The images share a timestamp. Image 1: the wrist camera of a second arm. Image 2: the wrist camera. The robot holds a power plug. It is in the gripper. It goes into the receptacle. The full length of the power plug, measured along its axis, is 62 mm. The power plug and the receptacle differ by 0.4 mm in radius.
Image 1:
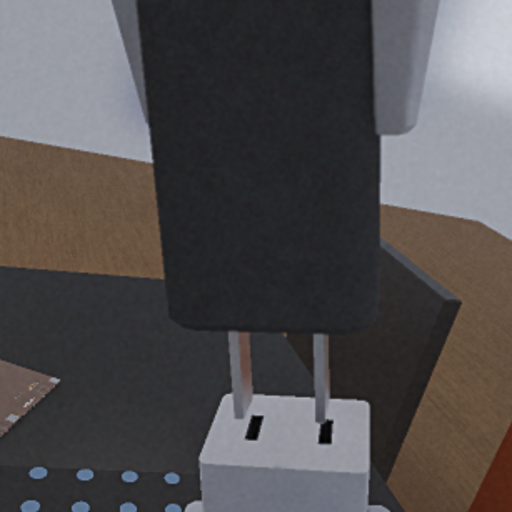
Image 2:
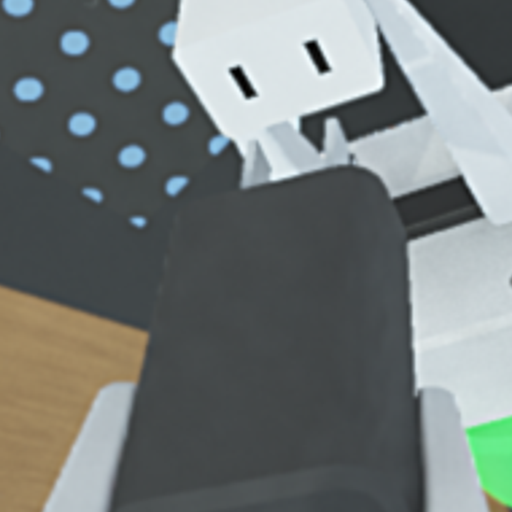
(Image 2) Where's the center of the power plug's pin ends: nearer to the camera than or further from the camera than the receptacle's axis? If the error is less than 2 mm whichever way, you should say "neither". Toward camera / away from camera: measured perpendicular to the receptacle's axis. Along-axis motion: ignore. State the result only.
further
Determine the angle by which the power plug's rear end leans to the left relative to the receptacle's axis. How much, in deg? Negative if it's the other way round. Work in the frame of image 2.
4
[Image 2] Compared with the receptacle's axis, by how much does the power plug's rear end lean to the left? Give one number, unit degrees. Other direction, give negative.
4
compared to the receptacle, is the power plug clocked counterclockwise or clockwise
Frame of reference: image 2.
clockwise
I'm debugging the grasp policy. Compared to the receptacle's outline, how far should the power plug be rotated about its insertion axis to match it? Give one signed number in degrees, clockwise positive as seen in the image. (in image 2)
-2°
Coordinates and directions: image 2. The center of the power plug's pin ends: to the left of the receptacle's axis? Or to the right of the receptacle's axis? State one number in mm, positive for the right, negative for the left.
3
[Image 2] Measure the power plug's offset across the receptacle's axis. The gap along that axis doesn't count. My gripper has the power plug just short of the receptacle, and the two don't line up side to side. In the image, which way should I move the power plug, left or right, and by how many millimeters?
Left, 3 mm
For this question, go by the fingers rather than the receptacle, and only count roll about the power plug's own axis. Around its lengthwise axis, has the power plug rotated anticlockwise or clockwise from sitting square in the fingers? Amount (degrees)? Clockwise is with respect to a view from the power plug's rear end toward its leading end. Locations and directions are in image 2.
anticlockwise, 19°
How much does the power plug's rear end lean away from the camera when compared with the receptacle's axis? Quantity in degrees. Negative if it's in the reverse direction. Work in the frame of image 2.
-3
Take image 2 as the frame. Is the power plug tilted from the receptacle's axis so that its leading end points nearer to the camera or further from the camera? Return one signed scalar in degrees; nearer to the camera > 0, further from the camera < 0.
-3
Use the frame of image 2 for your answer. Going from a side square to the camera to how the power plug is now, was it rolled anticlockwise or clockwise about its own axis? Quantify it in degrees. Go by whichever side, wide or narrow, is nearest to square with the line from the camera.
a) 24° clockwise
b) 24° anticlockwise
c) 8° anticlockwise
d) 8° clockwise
b
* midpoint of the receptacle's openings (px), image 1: (290, 429)
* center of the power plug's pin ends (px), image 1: (283, 412)
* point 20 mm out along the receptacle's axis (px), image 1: (289, 328)
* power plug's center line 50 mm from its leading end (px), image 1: (268, 85)
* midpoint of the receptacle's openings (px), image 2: (280, 70)
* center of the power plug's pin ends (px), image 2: (298, 142)
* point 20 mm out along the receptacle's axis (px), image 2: (279, 160)
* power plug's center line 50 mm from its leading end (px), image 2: (274, 442)
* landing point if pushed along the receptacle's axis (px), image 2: (298, 103)
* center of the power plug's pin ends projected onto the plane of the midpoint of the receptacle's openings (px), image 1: (283, 458)
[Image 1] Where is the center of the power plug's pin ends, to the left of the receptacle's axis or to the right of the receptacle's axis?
left
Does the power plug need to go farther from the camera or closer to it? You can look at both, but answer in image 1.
Farther from the camera, by 7 mm.
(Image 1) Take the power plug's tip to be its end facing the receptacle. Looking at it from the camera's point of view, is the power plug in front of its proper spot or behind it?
front
